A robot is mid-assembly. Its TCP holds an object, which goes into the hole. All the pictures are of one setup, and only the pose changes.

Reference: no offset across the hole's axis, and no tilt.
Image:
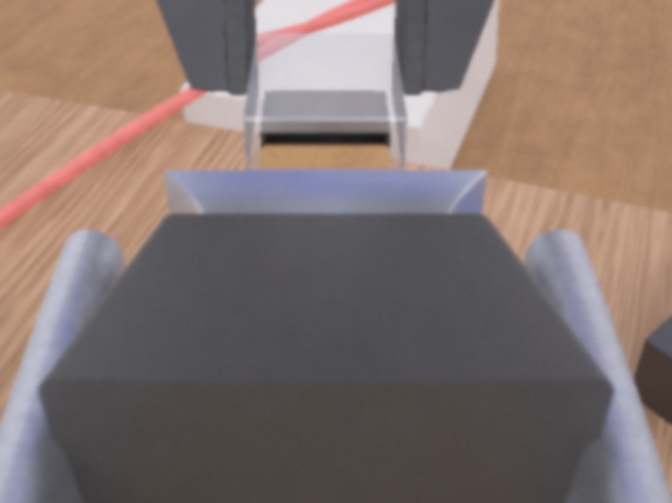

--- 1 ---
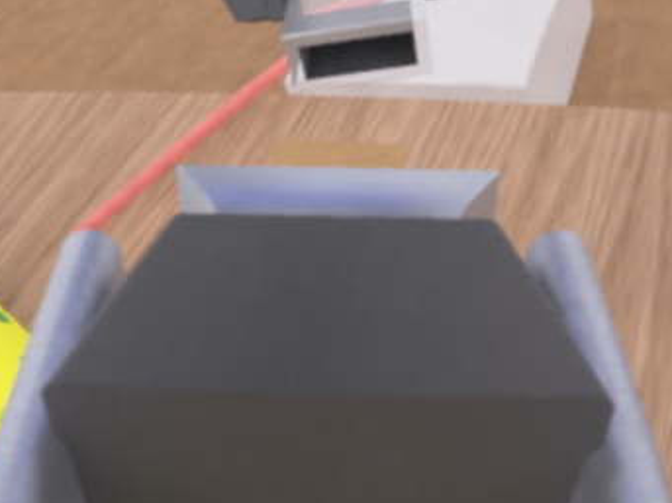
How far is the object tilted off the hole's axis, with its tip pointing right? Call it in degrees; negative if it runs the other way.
0
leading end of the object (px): [339, 157]
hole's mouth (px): [358, 55]
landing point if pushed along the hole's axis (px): [343, 78]

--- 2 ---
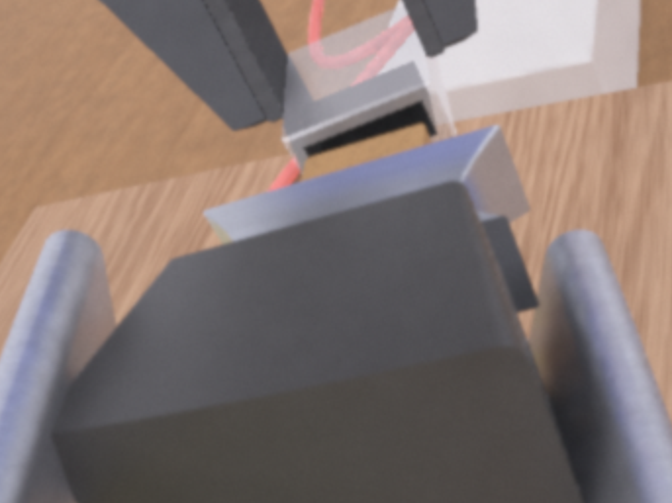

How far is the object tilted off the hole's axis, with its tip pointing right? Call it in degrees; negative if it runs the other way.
7
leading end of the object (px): [371, 155]
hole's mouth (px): [370, 140]
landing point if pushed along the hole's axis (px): [370, 140]

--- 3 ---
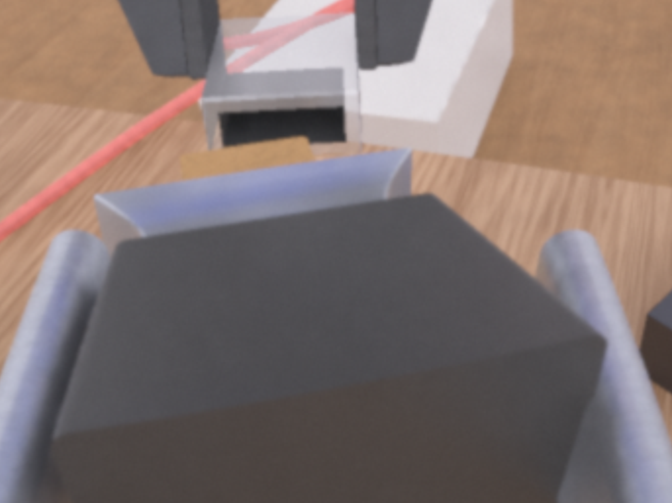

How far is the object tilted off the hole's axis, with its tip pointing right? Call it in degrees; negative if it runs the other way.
-13
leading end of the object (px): [244, 160]
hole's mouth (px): [282, 127]
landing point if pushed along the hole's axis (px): [248, 131]

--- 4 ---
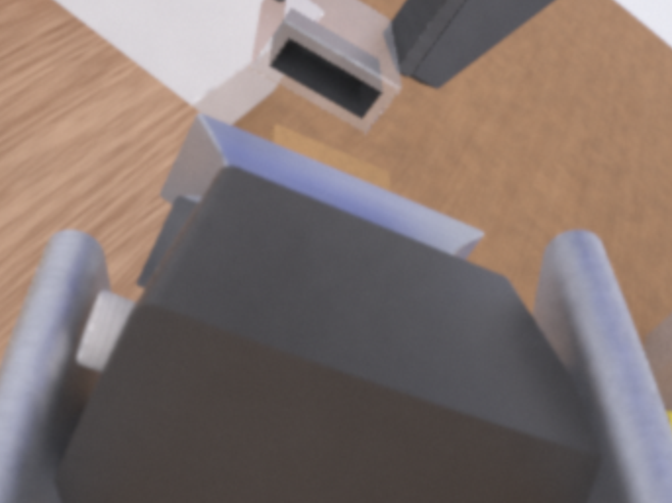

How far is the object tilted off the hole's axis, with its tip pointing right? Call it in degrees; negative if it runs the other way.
0
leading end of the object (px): [324, 161]
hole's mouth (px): [326, 79]
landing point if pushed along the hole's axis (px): [324, 78]

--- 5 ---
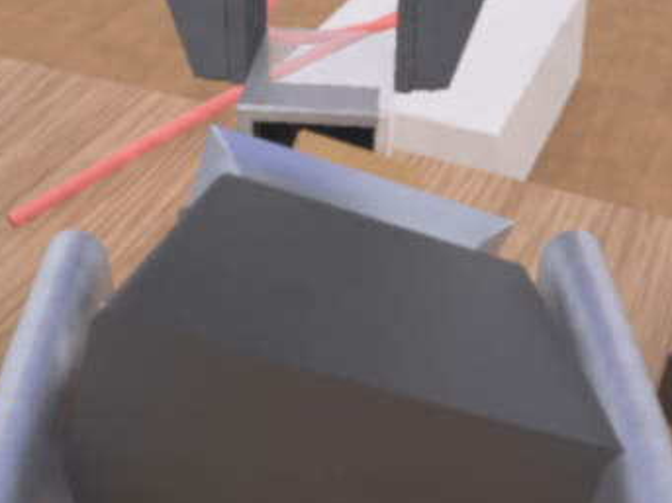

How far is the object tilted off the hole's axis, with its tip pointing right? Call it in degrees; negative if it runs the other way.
-2
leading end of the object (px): [354, 163]
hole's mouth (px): [312, 141]
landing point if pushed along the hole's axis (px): [359, 132]

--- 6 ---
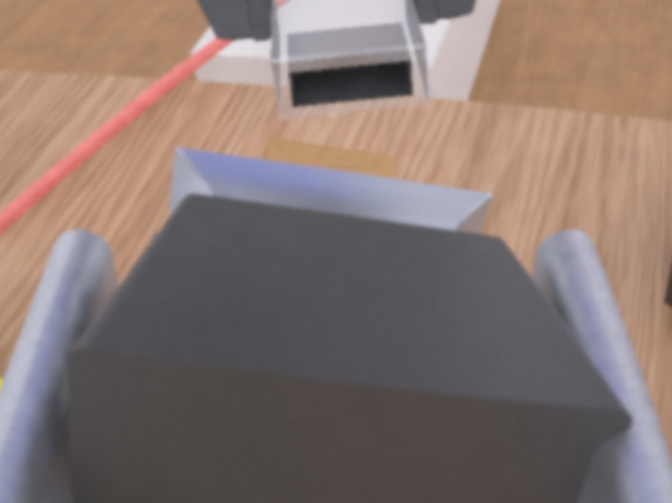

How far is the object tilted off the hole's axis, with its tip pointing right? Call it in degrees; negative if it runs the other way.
2
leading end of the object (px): [327, 161]
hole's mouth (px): [351, 83]
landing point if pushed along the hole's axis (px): [323, 110]

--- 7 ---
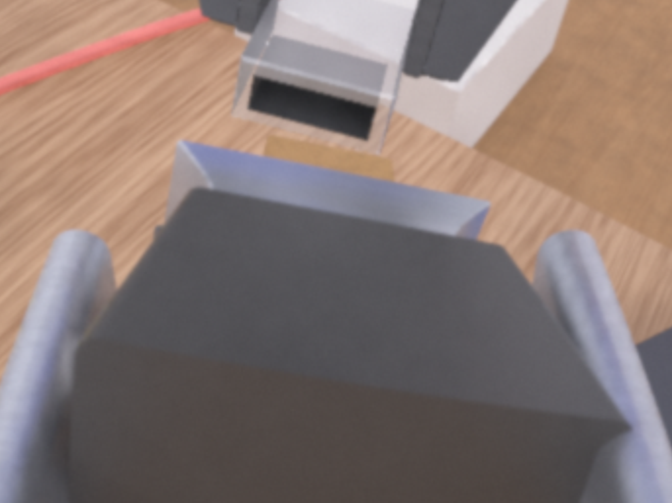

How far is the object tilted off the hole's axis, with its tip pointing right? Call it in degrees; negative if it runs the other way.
-9
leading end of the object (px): [325, 161]
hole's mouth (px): [311, 108]
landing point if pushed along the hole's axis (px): [334, 131]
